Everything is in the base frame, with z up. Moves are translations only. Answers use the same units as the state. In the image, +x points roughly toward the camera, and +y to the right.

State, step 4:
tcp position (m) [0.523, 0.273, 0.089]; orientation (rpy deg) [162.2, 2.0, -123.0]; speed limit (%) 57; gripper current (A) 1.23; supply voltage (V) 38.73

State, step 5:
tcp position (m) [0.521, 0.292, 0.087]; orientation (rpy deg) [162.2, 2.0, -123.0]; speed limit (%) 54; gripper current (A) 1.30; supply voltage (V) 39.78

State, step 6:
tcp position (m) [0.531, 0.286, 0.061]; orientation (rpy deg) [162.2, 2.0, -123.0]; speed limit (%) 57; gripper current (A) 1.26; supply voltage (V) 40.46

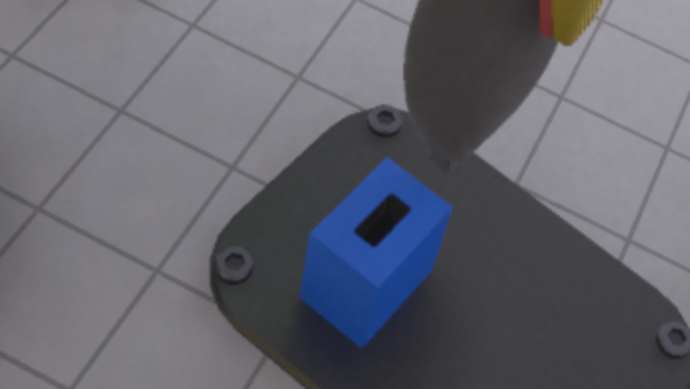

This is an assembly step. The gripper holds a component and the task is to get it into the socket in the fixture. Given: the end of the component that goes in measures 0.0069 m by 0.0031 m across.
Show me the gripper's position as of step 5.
[0.521, 0.292, 0.087]
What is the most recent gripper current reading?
1.26 A
